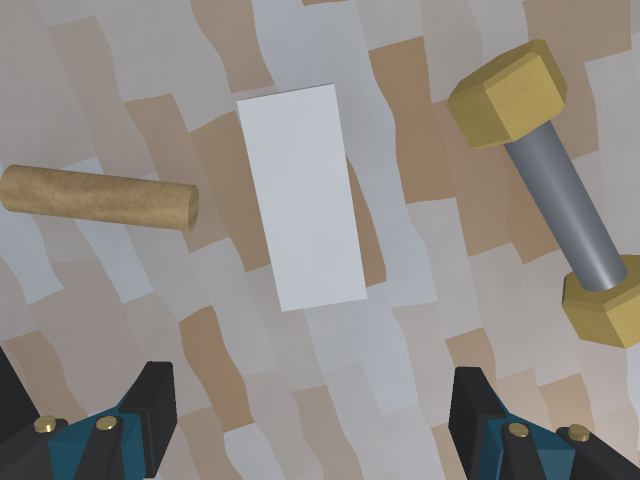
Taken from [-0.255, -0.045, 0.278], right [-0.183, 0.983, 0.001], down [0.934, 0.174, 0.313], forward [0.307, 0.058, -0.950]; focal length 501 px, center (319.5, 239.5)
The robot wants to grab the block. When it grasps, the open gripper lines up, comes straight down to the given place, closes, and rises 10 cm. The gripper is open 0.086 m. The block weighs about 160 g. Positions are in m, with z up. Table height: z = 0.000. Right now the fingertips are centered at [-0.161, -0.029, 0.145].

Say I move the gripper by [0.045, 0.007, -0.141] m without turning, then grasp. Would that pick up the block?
No.
